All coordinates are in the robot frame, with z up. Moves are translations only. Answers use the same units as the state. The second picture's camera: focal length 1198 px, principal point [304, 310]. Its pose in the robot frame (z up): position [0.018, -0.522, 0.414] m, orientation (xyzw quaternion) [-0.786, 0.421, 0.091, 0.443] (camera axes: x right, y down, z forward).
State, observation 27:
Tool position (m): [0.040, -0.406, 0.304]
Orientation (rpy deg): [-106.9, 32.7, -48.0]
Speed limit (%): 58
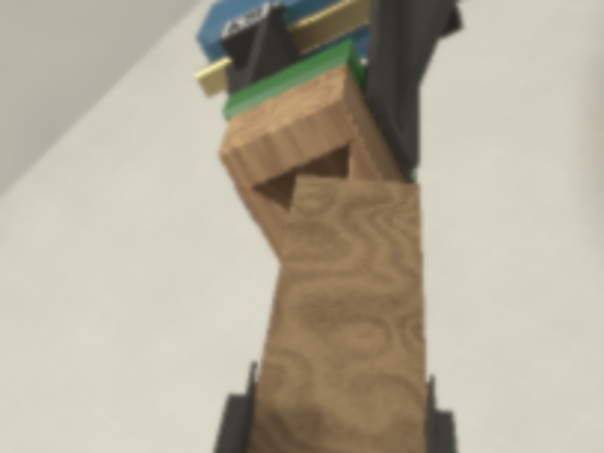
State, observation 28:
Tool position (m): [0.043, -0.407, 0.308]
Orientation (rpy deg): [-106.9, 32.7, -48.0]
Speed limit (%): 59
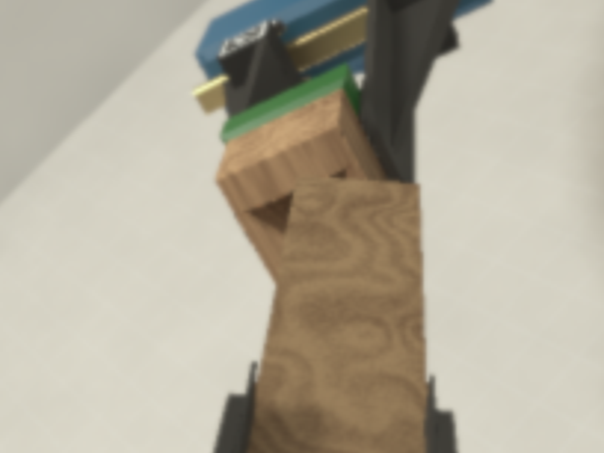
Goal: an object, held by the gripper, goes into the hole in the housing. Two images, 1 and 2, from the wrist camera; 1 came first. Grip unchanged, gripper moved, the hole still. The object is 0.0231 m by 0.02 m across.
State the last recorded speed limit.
59%
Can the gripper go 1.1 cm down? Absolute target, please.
[0.043, -0.407, 0.297]
